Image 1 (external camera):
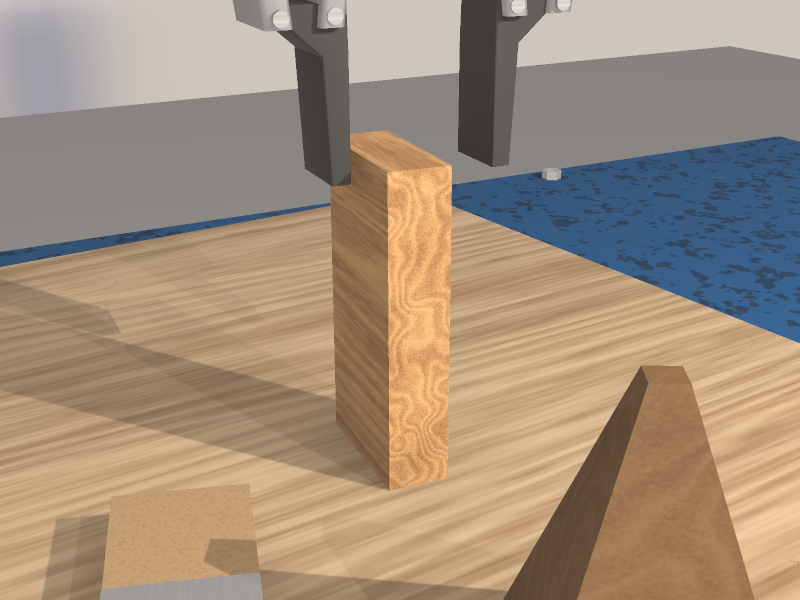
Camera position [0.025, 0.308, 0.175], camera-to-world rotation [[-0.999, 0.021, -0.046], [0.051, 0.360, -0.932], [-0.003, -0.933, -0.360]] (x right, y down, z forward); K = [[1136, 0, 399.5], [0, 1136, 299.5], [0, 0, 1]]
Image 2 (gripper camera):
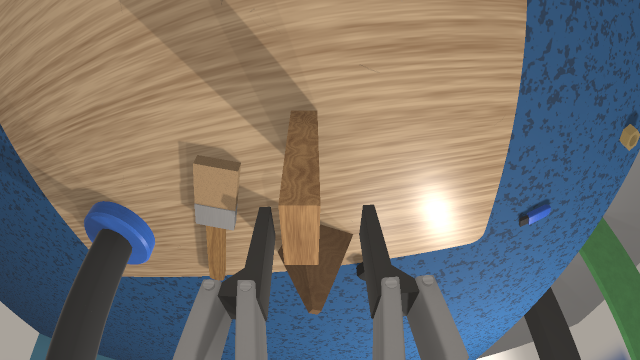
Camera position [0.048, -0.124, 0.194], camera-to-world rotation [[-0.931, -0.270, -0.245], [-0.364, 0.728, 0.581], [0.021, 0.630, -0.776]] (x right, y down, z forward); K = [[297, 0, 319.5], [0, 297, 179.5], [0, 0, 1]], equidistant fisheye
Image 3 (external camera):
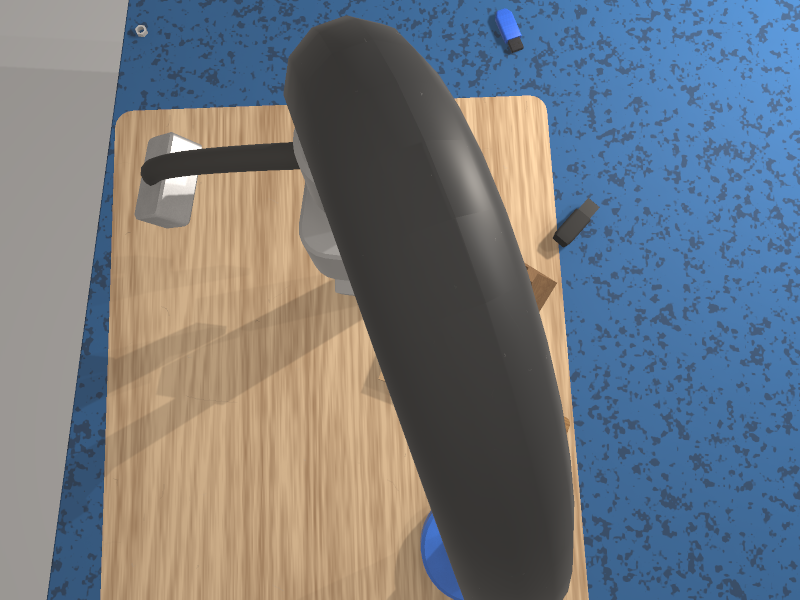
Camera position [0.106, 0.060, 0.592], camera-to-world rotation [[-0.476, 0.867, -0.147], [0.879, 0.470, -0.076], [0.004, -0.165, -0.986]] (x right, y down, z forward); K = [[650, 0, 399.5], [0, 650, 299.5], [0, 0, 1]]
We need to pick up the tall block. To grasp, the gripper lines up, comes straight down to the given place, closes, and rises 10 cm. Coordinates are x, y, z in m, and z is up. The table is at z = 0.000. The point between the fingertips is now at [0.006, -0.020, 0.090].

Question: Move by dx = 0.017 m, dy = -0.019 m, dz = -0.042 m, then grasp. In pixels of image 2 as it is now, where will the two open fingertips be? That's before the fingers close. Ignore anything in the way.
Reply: [262, 138] and [340, 137]

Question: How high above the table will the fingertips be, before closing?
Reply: 0.048 m

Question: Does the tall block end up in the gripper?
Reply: Yes
